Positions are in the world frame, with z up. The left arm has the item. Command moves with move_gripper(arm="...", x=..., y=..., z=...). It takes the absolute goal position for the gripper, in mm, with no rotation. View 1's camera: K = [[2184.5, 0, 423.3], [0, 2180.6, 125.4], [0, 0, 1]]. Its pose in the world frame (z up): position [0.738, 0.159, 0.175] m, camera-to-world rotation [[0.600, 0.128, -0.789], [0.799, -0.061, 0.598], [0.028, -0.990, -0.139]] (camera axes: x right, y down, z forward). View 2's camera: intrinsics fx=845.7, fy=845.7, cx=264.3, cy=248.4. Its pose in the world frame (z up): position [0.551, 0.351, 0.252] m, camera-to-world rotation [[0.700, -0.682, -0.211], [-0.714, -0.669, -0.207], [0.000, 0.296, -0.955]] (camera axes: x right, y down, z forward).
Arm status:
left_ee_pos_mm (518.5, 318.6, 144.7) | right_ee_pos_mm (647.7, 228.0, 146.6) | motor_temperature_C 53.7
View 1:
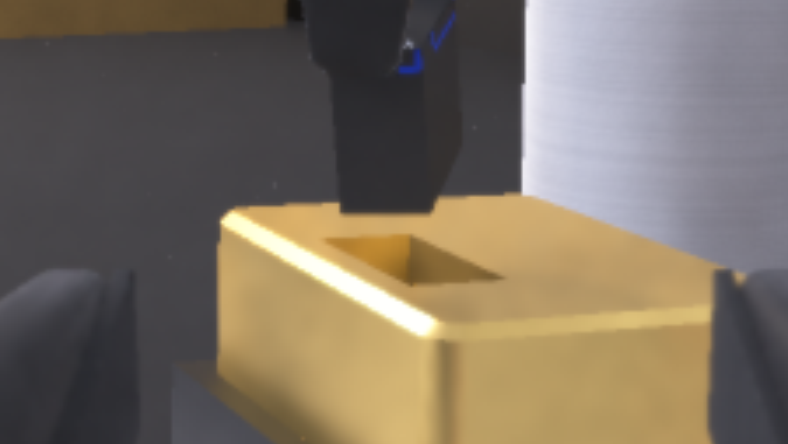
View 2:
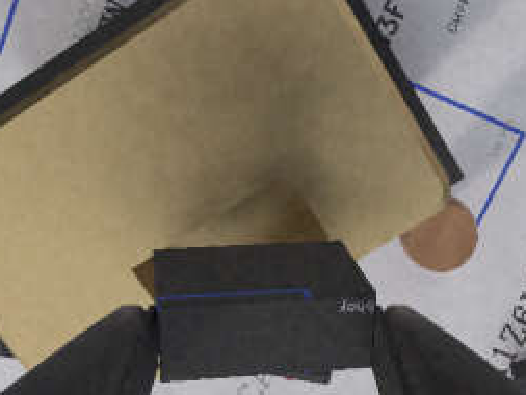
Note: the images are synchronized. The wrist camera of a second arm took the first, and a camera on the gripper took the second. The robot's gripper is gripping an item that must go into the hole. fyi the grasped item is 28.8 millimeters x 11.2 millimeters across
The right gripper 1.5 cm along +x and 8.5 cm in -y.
move_gripper(arm="right", x=662.7, y=143.0, z=146.6)
